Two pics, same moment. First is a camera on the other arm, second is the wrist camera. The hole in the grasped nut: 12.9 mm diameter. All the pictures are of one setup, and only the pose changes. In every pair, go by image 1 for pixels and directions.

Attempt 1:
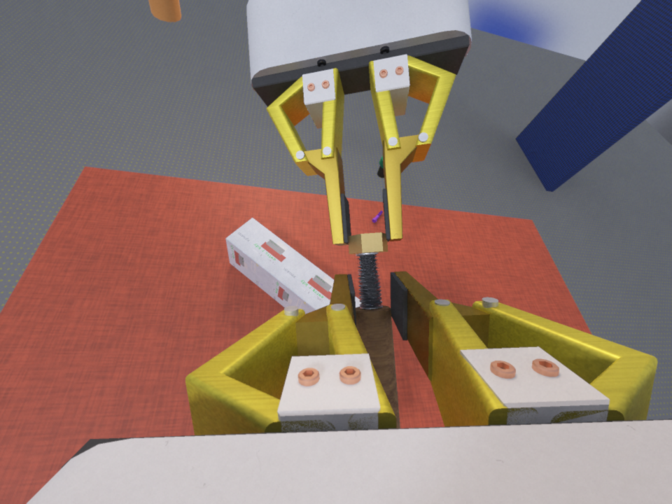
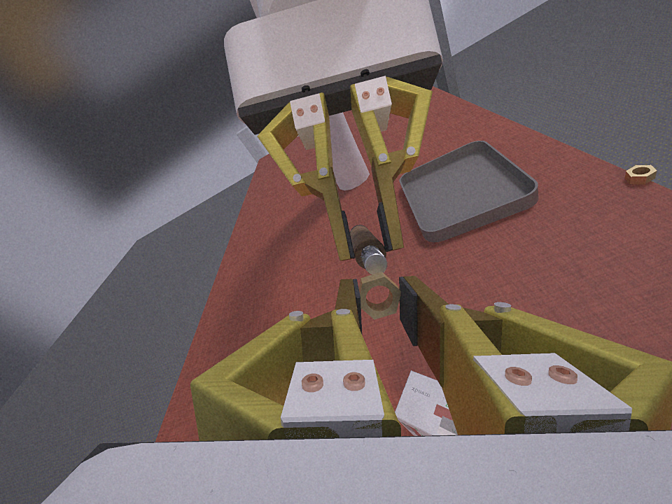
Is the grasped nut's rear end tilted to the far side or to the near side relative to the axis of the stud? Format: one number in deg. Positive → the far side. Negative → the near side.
0.0
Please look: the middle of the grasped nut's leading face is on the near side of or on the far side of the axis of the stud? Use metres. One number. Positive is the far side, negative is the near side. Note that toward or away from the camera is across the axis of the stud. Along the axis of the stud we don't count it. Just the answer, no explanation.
0.0142
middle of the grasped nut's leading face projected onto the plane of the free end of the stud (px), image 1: (368, 253)
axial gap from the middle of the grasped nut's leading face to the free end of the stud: 0.0001 m

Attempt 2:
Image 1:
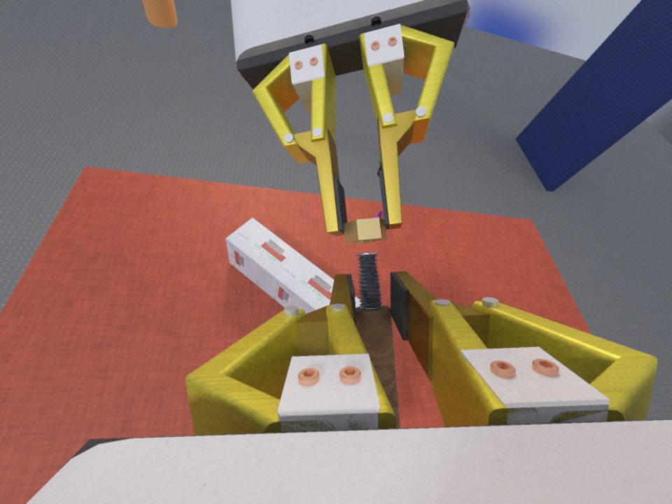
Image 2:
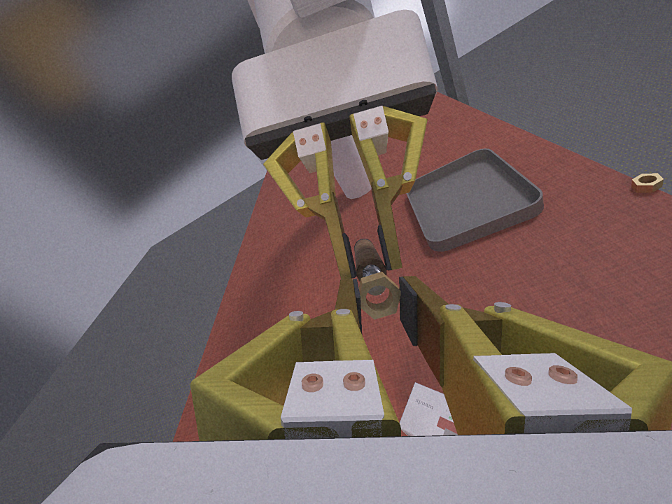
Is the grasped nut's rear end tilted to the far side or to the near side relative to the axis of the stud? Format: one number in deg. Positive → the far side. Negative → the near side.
1.0
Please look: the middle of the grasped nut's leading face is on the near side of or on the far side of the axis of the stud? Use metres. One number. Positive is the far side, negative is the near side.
0.0015
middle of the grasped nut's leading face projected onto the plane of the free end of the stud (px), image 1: (367, 253)
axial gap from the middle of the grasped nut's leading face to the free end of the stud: 0.0060 m
